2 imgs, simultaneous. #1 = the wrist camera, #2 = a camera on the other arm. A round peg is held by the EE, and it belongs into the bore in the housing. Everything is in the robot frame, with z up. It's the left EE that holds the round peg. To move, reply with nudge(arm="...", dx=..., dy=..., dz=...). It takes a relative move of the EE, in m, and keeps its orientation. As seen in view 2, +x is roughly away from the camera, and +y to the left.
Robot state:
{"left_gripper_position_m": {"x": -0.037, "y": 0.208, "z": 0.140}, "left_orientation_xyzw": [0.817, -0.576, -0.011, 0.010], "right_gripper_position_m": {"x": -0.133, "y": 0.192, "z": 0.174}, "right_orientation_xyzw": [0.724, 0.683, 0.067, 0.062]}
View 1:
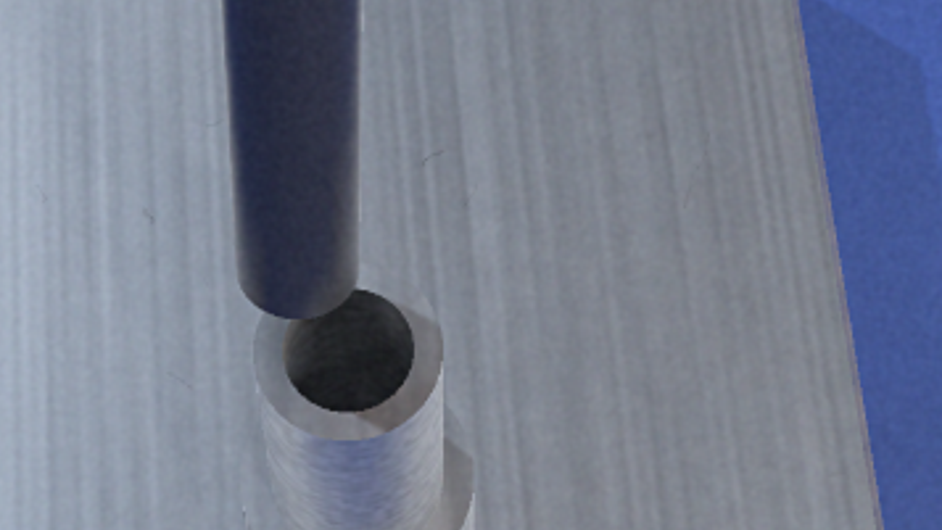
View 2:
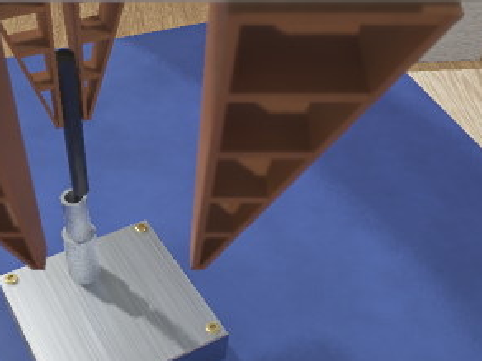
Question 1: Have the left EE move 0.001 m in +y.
nudge(arm="left", dx=0.000, dy=0.001, dz=0.000)
